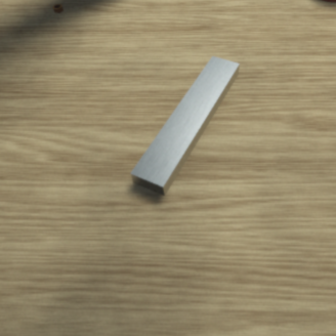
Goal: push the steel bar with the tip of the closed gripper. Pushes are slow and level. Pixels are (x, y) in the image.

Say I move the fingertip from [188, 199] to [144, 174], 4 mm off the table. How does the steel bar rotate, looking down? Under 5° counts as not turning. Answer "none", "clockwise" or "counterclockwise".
clockwise
